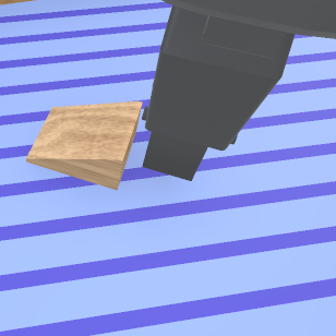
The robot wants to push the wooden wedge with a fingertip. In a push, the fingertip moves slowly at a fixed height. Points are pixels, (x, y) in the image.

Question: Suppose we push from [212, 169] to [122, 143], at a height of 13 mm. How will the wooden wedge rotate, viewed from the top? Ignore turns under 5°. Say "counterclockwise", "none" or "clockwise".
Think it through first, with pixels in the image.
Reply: In the image, it goes mostly left.
The center of mass is at [94, 140]. Projected to the push's height, it's at [95, 135].
The push's line passes through the center of mass.
Pushing left, through the center of mass, slides it with almost no turn.
Answer: none
